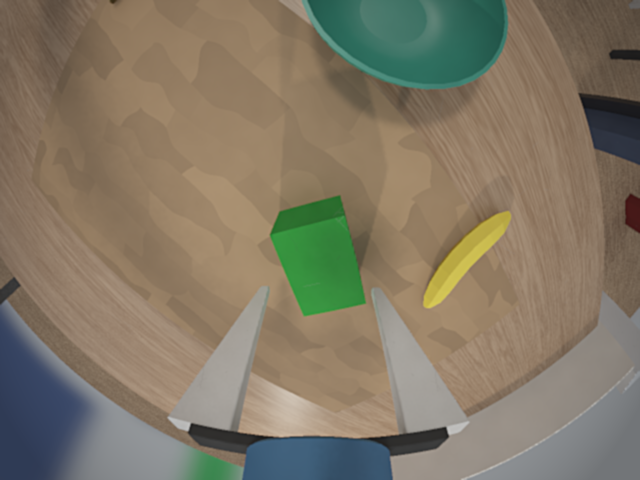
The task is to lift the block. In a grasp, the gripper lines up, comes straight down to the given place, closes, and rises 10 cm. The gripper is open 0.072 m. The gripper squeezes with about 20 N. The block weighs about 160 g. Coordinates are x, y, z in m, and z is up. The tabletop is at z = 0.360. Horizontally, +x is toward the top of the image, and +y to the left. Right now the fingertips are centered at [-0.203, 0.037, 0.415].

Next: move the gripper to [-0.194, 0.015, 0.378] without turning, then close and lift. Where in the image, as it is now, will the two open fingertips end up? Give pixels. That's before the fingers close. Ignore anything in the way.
[304, 251] and [392, 252]

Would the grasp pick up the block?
No
